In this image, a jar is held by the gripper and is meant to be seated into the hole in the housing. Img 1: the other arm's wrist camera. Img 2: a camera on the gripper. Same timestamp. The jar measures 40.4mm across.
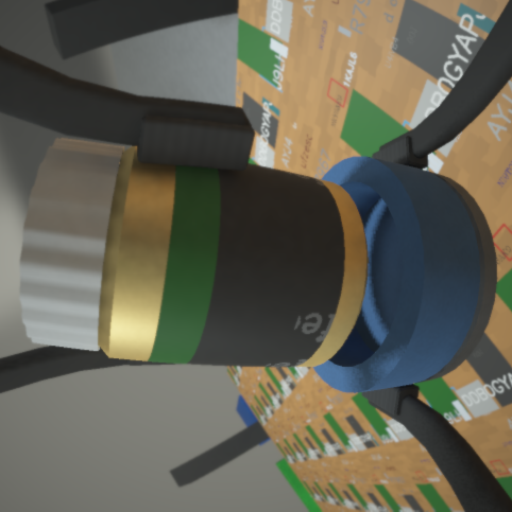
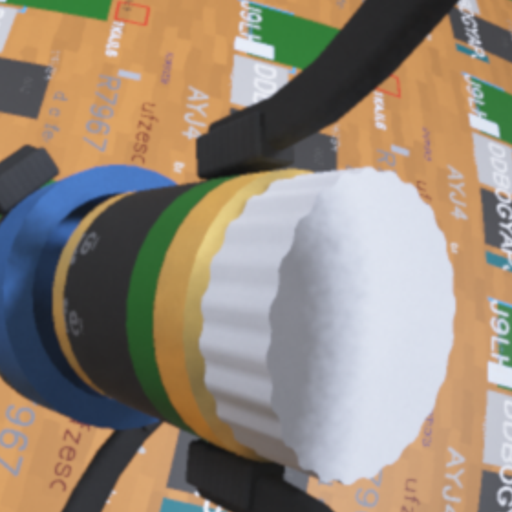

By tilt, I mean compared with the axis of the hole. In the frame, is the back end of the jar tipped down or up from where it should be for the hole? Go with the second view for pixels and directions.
down
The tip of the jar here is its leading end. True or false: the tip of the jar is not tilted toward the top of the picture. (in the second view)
False
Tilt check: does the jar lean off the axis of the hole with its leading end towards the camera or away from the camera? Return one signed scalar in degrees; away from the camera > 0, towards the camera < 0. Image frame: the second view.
-1
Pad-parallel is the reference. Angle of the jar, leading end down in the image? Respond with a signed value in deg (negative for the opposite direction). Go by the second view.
-4
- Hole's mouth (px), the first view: (341, 273)
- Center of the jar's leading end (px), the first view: (317, 274)
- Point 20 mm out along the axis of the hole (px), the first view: (259, 270)
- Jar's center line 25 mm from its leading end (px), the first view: (205, 260)
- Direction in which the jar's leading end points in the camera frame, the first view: [0.95, 0.13, 0.29]
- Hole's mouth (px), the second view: (129, 297)
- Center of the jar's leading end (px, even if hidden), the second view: (144, 297)
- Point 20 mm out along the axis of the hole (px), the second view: (185, 296)
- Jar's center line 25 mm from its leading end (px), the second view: (225, 308)
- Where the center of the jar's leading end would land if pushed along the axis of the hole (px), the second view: (127, 297)
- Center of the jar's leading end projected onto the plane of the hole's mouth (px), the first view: (342, 275)
